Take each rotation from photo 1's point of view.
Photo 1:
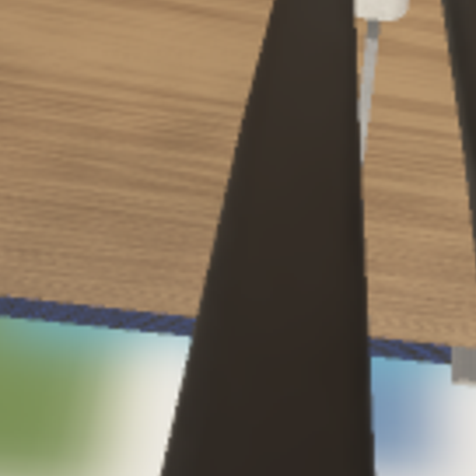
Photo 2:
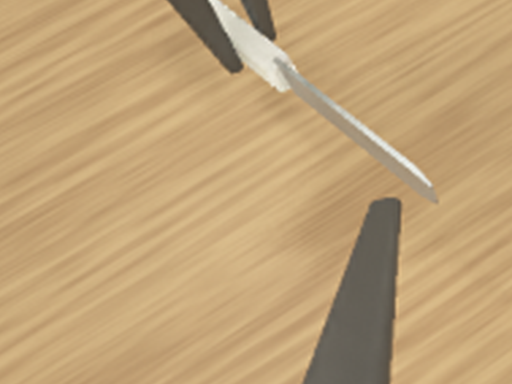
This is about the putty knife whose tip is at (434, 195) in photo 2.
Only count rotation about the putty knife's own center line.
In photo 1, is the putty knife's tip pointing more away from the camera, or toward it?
away
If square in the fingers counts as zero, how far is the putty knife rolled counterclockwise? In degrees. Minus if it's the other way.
-6.8
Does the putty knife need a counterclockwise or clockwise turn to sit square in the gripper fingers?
counterclockwise
